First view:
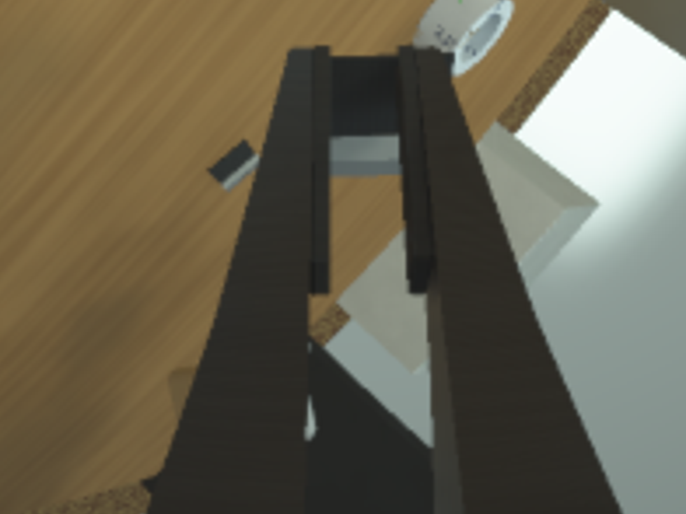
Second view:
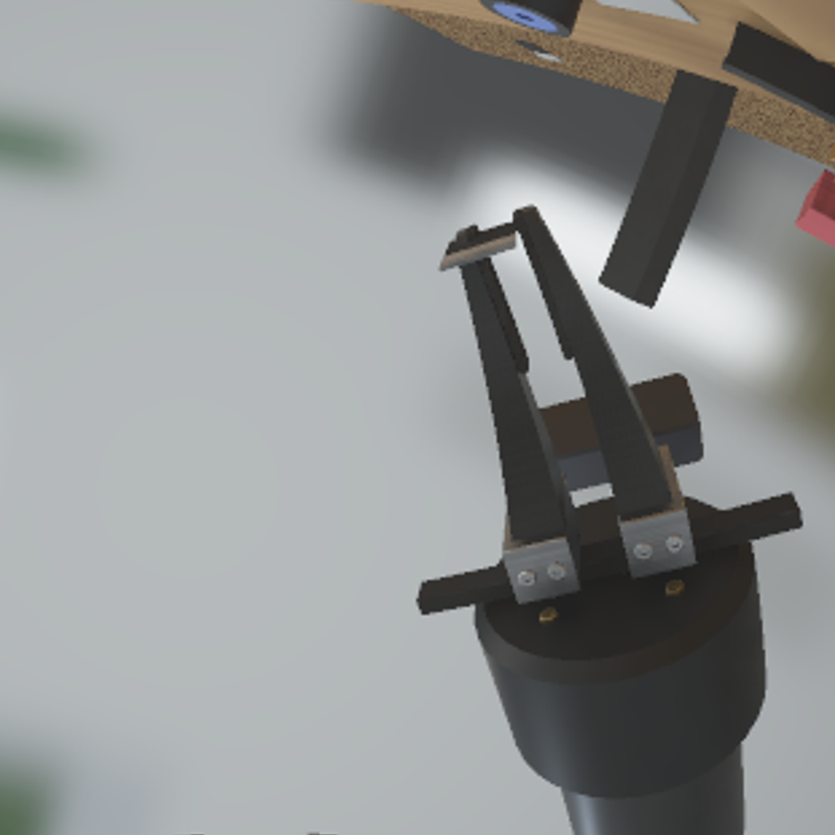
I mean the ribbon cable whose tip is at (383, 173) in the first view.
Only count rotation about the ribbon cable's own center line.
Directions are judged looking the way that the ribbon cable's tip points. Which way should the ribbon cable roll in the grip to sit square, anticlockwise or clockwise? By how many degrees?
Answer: 2 degrees clockwise
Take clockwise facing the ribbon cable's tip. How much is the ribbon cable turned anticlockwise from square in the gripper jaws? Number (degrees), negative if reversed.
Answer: -2
